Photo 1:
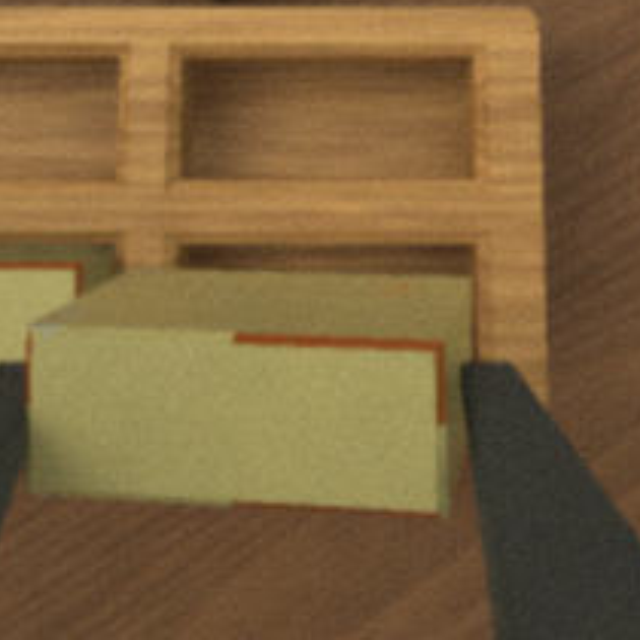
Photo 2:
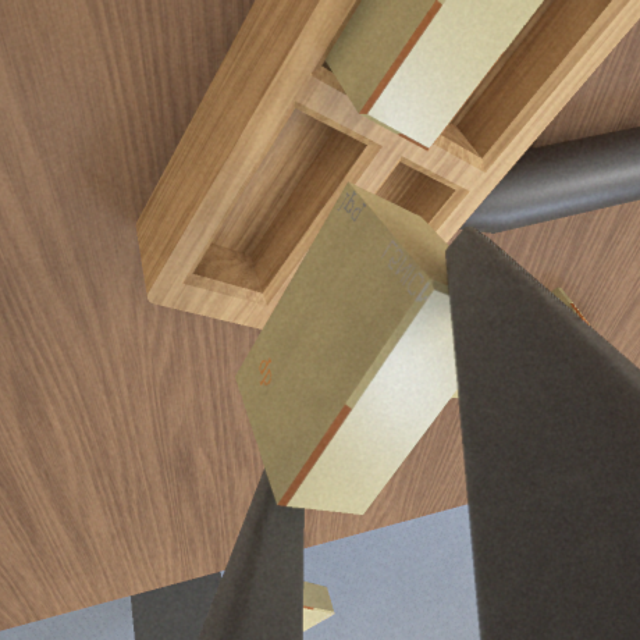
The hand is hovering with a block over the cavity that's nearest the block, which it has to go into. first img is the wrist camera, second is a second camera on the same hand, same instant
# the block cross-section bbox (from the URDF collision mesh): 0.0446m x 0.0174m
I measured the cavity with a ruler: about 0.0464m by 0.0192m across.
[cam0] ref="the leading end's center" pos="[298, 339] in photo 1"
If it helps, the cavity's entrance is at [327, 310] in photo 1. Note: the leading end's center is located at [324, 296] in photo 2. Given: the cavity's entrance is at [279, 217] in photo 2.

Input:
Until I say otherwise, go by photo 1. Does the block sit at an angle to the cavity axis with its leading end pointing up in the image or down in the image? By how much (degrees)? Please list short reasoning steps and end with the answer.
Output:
Leading end at [298, 339]
30 mm back along its center line: [239, 407]
If it were straight, that would be at [288, 385]
The difference has a component of 23.4 px down in the image
At about 9.89 px/mm, that's 23.4 / 9.89 = 2.4 mm
Its back end leans asin(2.4 / 30) = 5° that way, so its leading end points up in the image
Answer: up, 5 degrees
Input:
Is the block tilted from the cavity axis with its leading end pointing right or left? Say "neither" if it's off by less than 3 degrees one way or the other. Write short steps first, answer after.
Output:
Leading end at [298, 339]
30 mm back along its center line: [239, 407]
If it were straight, that would be at [288, 385]
The difference has a component of 49.3 px left
At about 9.45 px/mm, that's 49.3 / 9.45 = 5.2 mm
Its back end leans asin(5.2 / 30) = 10° that way, so its leading end points right
Answer: right
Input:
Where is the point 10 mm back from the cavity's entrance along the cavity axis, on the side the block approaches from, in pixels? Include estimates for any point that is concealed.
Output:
[326, 319]
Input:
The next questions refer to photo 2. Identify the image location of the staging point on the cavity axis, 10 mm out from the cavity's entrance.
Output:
[290, 245]
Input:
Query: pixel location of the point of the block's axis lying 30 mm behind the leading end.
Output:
[382, 395]
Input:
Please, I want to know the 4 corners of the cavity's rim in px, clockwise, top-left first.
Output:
[297, 113], [370, 150], [264, 298], [193, 279]
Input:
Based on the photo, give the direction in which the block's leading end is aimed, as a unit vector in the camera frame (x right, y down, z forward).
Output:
[-0.36, -0.57, 0.74]
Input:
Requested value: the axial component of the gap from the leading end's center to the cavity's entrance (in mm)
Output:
29.4 mm
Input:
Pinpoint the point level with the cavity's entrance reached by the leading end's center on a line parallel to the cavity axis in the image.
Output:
[287, 206]
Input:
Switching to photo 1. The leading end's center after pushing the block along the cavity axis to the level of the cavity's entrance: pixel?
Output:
[305, 308]
